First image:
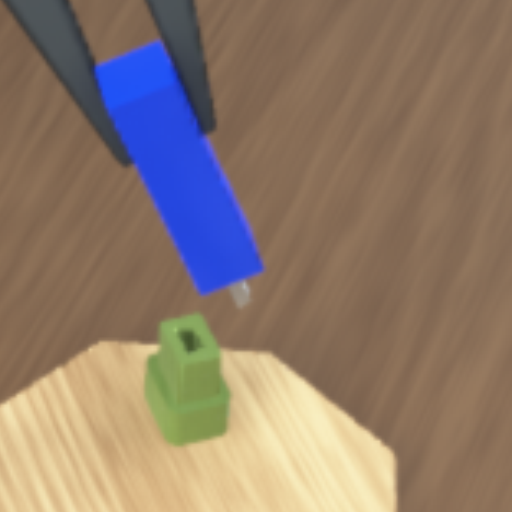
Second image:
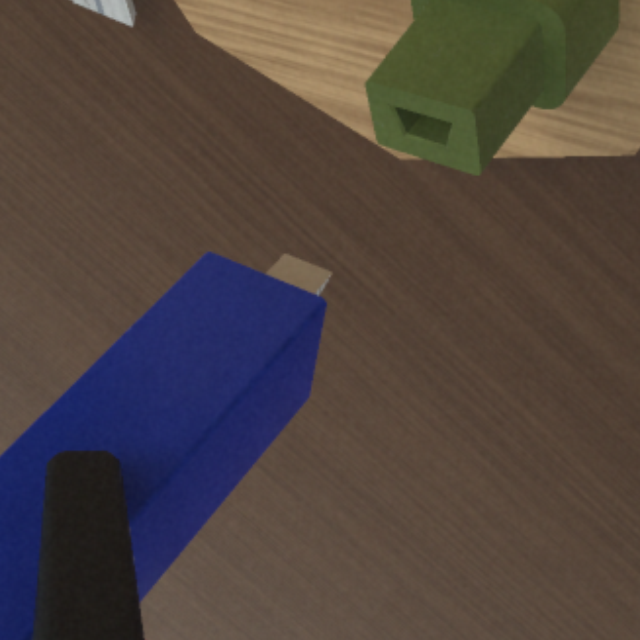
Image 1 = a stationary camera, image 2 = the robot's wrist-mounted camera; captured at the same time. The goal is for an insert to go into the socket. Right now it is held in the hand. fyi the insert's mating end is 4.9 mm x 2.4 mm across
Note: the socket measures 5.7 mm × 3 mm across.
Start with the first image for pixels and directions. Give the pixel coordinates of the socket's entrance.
(191, 339)
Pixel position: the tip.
(242, 297)
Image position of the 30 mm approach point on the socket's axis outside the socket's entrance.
(200, 214)
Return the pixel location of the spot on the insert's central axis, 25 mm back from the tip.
(192, 194)
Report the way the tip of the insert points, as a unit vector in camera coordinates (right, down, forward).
[0.41, 0.76, 0.51]
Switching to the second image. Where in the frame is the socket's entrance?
(422, 128)
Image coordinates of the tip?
(307, 273)
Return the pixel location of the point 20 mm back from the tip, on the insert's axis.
(190, 401)
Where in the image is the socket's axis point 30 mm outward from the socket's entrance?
(216, 397)
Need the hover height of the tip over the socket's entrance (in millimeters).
12.9
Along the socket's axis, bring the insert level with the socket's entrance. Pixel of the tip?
(387, 168)
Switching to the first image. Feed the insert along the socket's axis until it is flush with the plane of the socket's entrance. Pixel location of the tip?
(238, 349)
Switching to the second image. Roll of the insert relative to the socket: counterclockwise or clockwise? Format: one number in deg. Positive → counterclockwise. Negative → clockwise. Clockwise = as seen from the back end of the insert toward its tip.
-8.8
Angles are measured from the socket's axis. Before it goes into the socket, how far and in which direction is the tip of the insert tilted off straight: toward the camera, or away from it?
22.3° away from the camera
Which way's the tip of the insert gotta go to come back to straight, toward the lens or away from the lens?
Toward
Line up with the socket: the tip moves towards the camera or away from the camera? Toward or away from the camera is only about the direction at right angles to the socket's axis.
towards
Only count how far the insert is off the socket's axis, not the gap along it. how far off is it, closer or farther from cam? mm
farther, 8.2 mm
